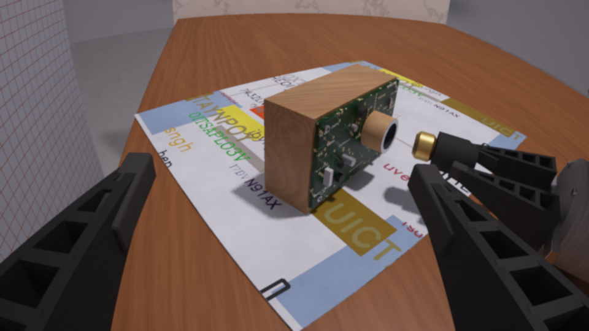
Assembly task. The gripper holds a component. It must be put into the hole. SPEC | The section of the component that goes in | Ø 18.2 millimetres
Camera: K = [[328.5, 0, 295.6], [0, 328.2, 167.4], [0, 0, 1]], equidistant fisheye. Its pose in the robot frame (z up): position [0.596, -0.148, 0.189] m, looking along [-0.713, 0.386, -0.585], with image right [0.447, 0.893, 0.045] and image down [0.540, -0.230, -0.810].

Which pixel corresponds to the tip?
(413, 143)
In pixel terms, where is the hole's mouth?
(390, 136)
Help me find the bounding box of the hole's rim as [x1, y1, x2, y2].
[383, 123, 396, 149]
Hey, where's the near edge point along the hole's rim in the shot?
(385, 134)
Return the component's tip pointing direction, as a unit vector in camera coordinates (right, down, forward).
[-0.91, -0.28, 0.31]
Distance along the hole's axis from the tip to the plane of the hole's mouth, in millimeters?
16 mm
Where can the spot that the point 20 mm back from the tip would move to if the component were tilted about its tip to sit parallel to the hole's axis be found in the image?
(442, 155)
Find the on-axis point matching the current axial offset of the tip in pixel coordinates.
(412, 146)
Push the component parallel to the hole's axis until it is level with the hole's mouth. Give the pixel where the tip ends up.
(391, 133)
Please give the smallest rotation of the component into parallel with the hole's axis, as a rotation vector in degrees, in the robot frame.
[0, 0, -16]
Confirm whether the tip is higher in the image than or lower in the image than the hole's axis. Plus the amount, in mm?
2 mm higher
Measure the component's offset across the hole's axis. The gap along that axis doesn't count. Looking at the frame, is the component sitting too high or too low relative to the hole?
Too high
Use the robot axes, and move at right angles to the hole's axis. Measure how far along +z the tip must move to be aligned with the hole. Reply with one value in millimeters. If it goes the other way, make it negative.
-2
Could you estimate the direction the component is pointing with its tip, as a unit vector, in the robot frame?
[-0.78, -0.63, 0.01]
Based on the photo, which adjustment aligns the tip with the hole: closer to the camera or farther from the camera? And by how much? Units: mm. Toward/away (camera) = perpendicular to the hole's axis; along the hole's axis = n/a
0 mm
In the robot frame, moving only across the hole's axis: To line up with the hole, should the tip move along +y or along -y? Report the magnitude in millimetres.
1 mm -y
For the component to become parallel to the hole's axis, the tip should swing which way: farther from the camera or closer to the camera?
Farther
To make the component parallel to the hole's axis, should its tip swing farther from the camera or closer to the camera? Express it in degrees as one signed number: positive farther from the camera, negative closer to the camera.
+14
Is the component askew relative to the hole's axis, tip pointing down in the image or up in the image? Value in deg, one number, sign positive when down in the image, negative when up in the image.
+7
